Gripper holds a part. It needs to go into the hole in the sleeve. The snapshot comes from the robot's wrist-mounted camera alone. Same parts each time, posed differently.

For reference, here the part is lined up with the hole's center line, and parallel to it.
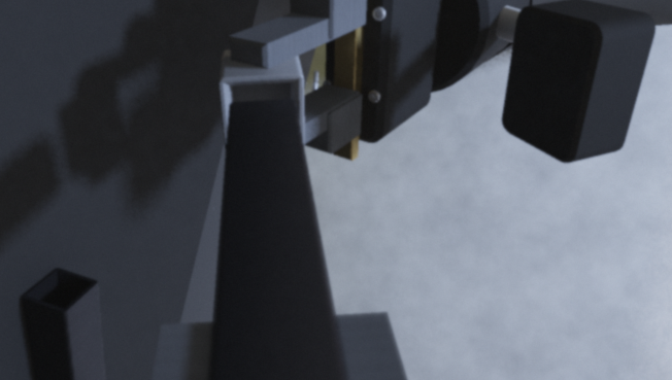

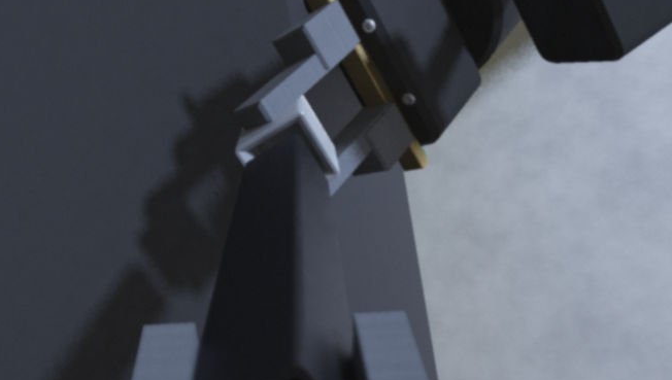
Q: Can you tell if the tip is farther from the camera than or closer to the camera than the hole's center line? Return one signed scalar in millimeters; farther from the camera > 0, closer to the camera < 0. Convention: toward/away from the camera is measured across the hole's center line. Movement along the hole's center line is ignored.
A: 0.0
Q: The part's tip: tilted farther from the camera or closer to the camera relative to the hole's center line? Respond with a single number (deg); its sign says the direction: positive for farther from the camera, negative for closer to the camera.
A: 0
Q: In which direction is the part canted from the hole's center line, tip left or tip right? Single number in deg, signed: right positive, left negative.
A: 0
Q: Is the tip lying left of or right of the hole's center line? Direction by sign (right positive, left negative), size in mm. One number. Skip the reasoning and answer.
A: 0.0
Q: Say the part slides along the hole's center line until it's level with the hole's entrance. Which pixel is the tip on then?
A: [287, 163]
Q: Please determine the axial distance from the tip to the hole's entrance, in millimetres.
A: 10.1 mm

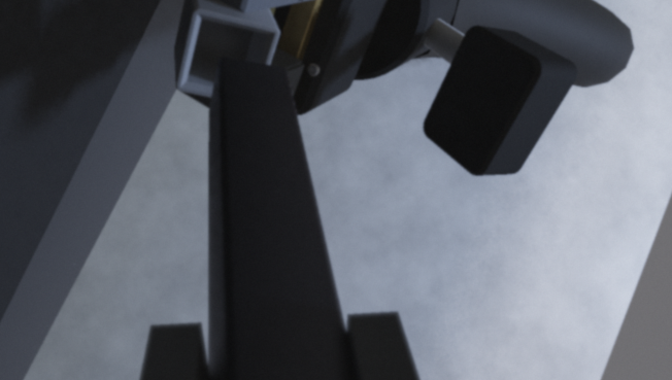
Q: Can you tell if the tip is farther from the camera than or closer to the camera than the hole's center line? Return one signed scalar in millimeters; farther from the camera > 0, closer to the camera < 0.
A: 5.5
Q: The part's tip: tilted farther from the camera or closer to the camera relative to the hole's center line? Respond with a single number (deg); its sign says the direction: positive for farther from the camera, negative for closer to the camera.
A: -2
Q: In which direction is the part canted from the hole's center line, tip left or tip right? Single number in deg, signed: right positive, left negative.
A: 5
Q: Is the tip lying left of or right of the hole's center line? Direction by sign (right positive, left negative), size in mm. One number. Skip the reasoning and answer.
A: 3.4
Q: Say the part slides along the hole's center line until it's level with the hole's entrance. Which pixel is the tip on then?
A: [242, 74]
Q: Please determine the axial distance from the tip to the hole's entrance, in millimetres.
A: 12.6 mm

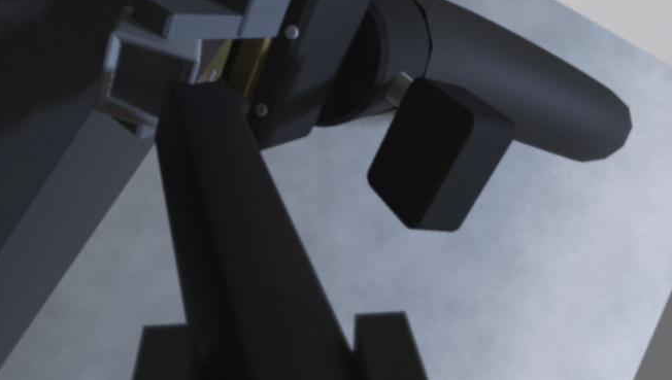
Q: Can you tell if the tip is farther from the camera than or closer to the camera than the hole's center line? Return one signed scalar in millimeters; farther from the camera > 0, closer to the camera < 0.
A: 2.7
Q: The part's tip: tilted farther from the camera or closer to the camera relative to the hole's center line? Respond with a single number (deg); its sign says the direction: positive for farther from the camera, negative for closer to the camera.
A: -1
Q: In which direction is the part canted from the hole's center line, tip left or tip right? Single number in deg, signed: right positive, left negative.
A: -11
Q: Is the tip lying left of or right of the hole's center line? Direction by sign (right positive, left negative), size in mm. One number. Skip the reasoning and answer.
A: 15.5
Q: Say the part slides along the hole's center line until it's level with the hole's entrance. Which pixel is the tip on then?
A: [195, 104]
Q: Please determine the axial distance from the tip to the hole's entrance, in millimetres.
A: 8.8 mm

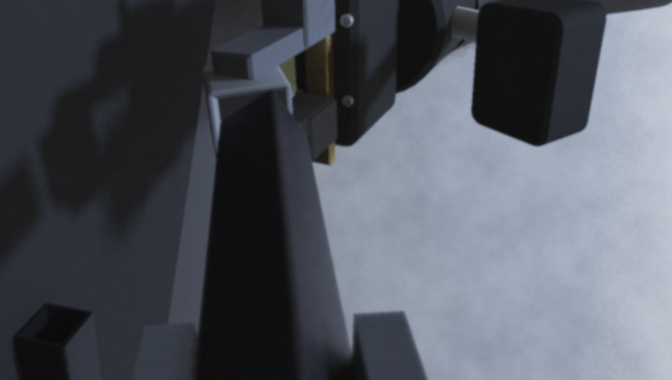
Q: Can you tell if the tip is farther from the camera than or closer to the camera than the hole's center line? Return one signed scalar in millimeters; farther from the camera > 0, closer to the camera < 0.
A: -2.4
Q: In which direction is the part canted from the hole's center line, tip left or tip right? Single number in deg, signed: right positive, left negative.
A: 8
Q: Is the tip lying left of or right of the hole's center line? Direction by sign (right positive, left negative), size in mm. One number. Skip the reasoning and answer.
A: 2.7
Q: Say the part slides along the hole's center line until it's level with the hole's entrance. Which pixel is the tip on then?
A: [258, 116]
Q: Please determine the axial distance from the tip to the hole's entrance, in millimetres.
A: 11.5 mm

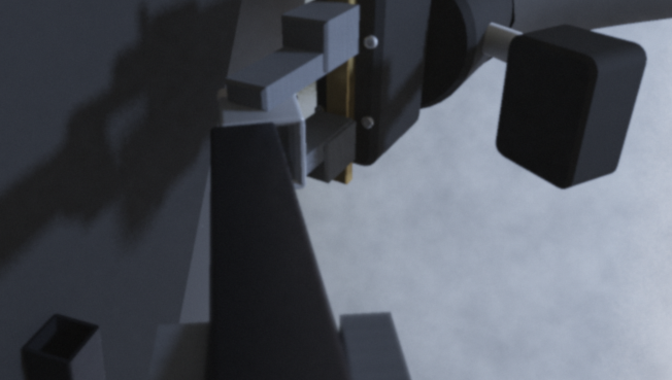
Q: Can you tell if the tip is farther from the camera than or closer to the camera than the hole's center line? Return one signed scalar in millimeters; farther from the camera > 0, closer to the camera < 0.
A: -3.7
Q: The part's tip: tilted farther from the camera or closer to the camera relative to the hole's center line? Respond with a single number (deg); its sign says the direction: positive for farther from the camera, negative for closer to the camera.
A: 6
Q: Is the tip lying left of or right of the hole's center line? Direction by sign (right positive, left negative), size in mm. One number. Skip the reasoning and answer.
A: -5.7
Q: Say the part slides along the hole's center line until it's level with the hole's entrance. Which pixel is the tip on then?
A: [244, 151]
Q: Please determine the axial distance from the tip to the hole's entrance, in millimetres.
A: 2.2 mm
